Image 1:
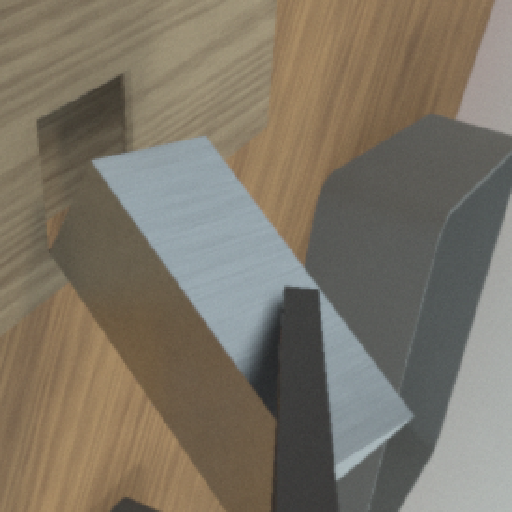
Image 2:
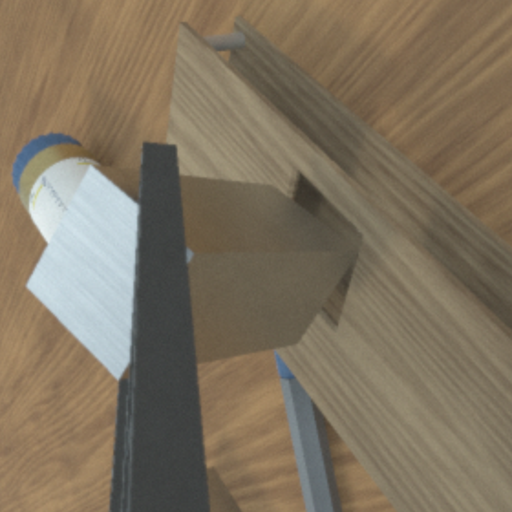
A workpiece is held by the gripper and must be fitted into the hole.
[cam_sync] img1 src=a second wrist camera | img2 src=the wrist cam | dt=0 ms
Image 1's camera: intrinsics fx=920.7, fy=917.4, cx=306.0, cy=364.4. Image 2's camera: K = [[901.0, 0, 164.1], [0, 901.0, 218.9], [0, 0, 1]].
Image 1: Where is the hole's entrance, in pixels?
[90, 164]

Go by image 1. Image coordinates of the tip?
[127, 194]

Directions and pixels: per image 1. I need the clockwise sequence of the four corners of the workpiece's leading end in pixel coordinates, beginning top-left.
[91, 160], [205, 135], [156, 221], [49, 252]

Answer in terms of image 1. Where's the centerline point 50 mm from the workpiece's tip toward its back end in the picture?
[272, 397]

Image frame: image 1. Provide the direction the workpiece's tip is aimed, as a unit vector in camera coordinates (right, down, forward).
[-0.58, -0.80, 0.18]

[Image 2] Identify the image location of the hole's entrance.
[314, 248]

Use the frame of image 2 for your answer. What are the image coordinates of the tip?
[284, 263]

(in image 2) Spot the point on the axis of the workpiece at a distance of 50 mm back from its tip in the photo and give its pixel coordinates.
[164, 268]

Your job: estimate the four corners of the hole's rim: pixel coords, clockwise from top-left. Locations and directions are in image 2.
[294, 170], [360, 236], [334, 328], [275, 258]

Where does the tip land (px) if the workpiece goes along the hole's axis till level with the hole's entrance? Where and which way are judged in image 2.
[324, 254]

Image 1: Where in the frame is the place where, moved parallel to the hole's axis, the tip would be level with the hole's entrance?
[78, 178]

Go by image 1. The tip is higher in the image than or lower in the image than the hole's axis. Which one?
Lower

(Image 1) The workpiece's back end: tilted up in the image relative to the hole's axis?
No

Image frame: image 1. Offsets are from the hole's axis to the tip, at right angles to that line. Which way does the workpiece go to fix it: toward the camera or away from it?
Away from the camera, 2.8 mm.

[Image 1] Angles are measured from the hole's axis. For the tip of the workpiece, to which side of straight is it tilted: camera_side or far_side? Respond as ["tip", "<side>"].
["tip", "far_side"]
